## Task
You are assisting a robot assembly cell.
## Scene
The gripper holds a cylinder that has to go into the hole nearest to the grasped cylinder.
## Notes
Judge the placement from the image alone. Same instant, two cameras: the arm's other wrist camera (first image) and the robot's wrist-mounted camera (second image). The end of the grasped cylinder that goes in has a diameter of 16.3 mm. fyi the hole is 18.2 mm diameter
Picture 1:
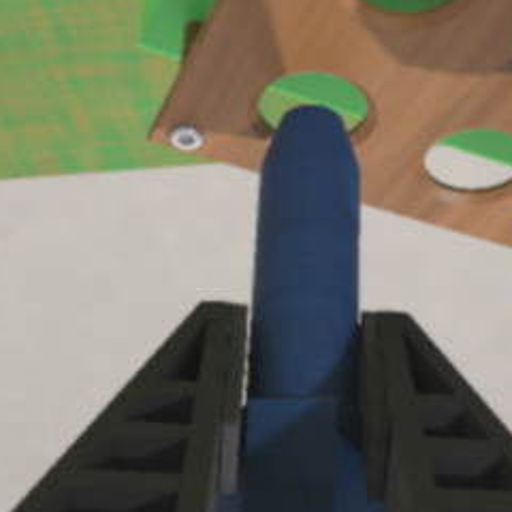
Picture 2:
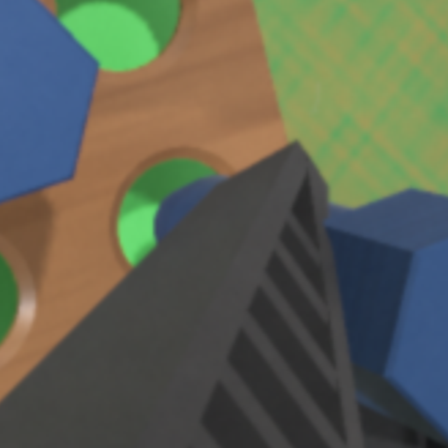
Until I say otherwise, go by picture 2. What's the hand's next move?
It's lined up and straight, so guide it straight in.
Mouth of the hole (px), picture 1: (312, 115)
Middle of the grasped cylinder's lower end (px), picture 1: (311, 125)
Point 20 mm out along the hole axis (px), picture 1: (308, 213)
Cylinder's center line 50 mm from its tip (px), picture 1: (302, 395)
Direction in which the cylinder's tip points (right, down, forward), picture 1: [0.03, -0.86, 0.51]
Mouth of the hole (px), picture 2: (182, 223)
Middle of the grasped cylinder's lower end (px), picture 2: (188, 225)
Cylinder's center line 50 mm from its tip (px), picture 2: (359, 286)
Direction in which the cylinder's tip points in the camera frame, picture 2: [-0.46, -0.14, 0.88]
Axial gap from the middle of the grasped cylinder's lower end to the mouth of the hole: 2 mm
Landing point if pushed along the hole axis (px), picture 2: (183, 223)
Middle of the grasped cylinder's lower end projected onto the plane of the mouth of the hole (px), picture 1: (312, 115)

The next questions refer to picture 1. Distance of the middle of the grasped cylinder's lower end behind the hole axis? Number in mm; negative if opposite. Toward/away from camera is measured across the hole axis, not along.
0

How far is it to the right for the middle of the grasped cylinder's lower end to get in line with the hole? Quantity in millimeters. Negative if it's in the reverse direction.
0
